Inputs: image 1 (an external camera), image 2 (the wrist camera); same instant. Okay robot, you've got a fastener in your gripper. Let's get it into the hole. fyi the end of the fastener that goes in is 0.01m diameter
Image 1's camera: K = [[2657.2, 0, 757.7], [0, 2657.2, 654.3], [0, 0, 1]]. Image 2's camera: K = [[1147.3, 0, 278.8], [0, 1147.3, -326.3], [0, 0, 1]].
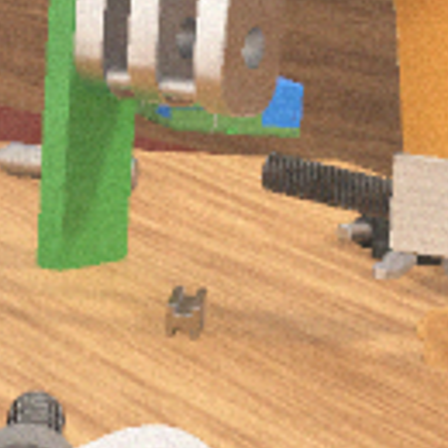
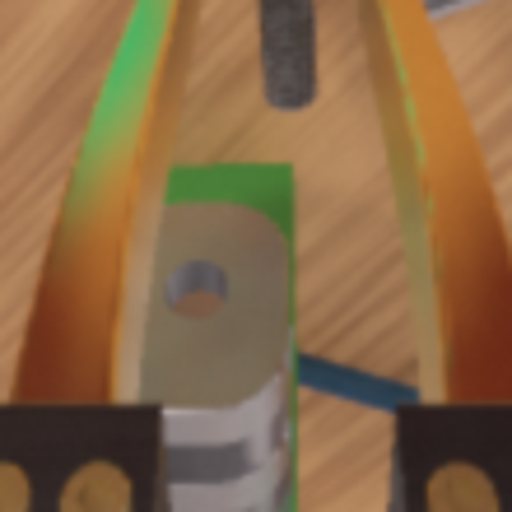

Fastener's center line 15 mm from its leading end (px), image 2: (287, 25)

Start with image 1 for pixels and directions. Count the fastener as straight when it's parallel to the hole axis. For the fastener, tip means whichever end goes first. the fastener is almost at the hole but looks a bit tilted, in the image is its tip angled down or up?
its tip is angled up.

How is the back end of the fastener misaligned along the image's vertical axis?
Tilted down
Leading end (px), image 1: (269, 171)
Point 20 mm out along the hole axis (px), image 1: (327, 59)
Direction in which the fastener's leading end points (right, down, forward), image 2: [0.04, 0.92, 0.38]
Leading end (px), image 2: (290, 93)
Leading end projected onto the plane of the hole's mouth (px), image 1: (214, 161)
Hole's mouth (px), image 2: (196, 289)

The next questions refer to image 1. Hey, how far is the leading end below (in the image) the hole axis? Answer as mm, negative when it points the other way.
28.6

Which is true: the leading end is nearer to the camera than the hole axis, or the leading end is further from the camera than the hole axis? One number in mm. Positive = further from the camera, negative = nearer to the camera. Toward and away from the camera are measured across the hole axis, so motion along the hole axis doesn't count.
-12.4

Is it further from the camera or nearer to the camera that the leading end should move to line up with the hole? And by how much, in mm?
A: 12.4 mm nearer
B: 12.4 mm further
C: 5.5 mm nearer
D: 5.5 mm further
B
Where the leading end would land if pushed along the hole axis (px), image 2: (291, 153)
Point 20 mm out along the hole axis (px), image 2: (190, 203)
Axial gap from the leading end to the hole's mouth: 14.9 mm
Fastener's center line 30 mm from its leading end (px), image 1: (382, 197)
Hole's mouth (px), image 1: (254, 48)

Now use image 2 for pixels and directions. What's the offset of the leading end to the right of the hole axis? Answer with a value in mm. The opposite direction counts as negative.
17.3

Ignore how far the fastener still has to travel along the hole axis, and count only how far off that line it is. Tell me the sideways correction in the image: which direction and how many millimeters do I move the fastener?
Left, 17.3 mm
